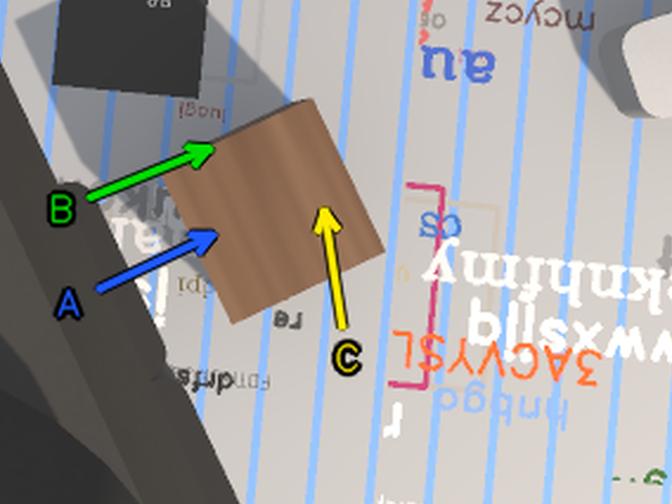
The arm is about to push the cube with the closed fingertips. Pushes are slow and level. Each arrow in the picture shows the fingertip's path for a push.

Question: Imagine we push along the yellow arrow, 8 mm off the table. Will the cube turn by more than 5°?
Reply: Yes.
